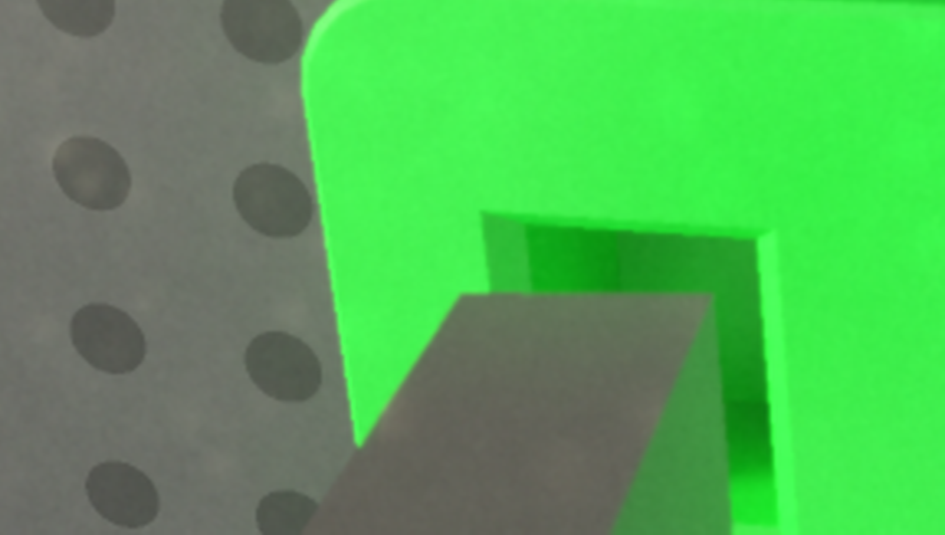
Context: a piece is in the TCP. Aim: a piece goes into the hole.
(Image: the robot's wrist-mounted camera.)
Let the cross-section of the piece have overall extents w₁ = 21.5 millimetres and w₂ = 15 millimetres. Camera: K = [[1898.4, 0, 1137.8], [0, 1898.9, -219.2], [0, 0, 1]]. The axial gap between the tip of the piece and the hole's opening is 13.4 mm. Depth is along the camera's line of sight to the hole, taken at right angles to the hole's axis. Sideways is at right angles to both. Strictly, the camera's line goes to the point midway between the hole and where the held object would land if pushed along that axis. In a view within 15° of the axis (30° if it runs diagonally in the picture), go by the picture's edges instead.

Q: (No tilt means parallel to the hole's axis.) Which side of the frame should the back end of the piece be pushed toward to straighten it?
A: Left
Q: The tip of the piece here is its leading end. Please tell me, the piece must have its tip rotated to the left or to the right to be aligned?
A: To the right.
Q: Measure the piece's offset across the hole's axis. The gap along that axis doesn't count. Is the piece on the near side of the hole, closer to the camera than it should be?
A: Yes
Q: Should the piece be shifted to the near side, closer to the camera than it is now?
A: No
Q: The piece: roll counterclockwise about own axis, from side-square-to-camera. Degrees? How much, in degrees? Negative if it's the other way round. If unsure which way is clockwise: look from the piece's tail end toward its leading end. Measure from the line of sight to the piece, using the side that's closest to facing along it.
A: 26
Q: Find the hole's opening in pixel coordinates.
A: (643, 395)
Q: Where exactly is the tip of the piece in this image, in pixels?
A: (605, 443)
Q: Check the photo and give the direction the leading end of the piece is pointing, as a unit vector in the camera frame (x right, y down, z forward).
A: [0.02, -0.30, 0.95]
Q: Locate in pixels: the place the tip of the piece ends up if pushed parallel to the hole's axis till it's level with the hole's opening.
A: (685, 319)
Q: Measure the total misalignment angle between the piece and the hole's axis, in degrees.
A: 6°
